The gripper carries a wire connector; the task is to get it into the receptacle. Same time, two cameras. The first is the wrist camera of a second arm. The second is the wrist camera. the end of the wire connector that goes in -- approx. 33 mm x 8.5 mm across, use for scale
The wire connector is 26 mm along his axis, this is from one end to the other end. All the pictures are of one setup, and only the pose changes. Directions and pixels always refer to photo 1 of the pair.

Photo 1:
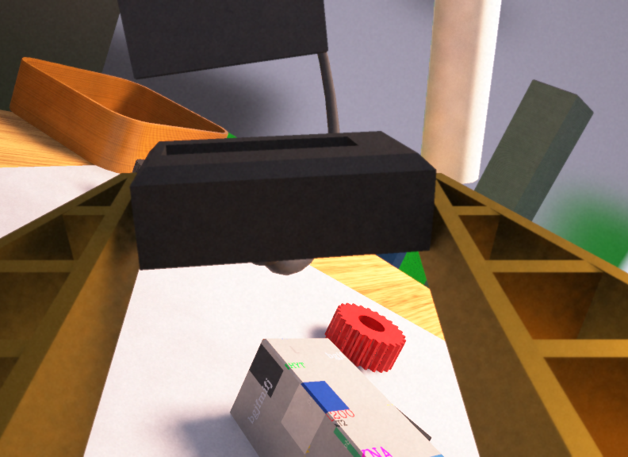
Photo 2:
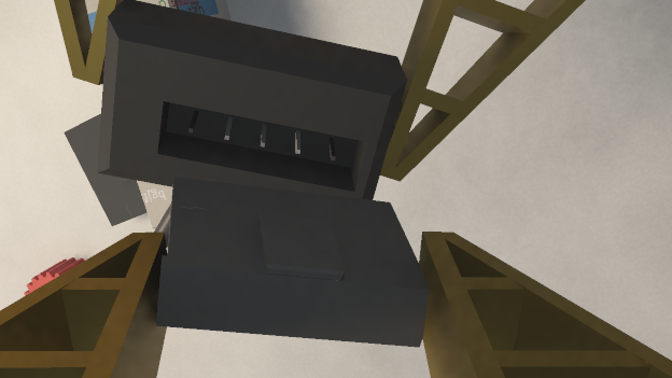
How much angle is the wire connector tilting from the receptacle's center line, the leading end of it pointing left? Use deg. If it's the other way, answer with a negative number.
-5.8
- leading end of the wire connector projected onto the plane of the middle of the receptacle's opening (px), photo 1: [235, 141]
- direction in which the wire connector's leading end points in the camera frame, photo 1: [0.13, 0.93, 0.35]

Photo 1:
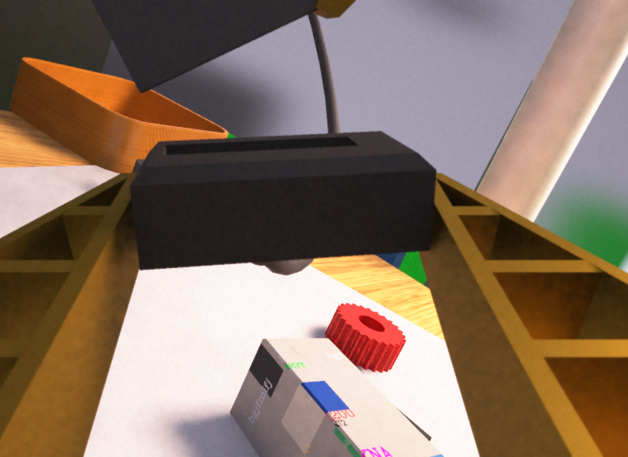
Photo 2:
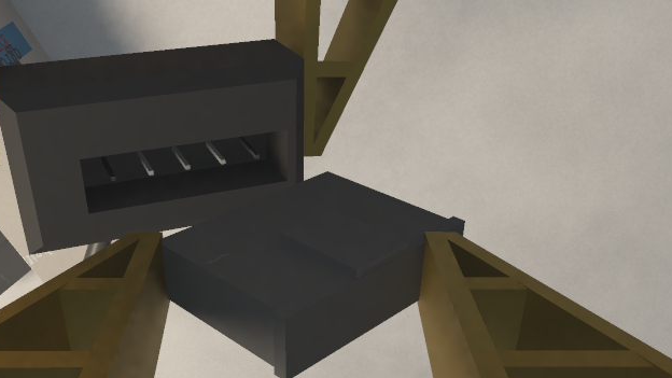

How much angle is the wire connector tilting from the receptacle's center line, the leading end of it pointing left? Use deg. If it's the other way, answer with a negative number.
-22.4
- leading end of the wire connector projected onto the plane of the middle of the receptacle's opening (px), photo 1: [235, 142]
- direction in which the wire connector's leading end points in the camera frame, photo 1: [0.40, 0.85, 0.34]
